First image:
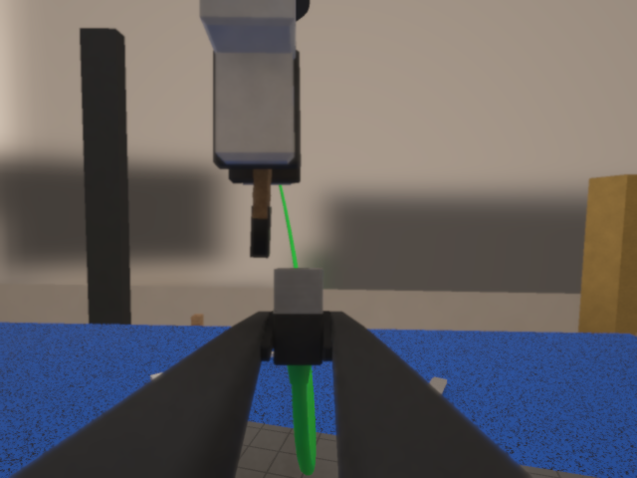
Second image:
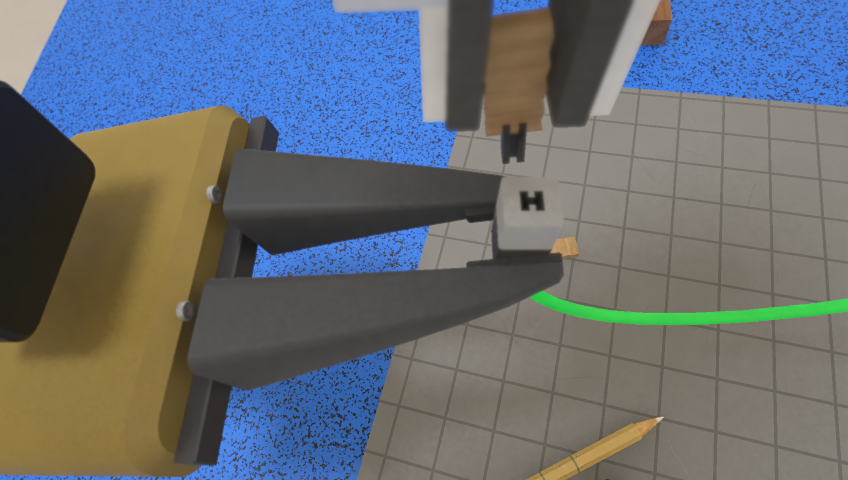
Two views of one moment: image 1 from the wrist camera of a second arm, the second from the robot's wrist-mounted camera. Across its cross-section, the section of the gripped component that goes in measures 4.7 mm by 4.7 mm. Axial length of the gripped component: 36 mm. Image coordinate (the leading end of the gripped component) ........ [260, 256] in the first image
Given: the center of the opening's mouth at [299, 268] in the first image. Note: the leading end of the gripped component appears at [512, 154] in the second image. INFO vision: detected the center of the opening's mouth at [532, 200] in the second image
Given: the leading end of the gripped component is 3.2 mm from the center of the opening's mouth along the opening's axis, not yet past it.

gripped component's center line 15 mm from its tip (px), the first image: [262, 198]
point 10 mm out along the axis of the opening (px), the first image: [299, 231]
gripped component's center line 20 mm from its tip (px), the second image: [514, 92]
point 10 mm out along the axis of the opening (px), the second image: [540, 174]
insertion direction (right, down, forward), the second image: [0.02, 0.46, 0.89]
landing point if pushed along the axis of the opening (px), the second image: [510, 163]
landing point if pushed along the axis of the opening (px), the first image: [259, 269]

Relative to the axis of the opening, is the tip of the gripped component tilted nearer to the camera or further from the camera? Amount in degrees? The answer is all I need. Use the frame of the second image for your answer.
4° further

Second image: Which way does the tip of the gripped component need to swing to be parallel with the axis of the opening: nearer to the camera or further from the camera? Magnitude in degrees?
4° nearer

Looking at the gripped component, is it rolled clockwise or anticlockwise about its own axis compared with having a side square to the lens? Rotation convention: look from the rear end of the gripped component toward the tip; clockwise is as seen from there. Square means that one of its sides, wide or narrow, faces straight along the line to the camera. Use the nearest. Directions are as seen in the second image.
anticlockwise

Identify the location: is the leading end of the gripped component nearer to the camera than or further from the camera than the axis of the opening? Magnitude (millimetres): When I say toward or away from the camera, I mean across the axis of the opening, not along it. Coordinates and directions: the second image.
8.4 mm further

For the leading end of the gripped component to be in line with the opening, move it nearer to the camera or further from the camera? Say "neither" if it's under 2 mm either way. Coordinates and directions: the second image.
nearer
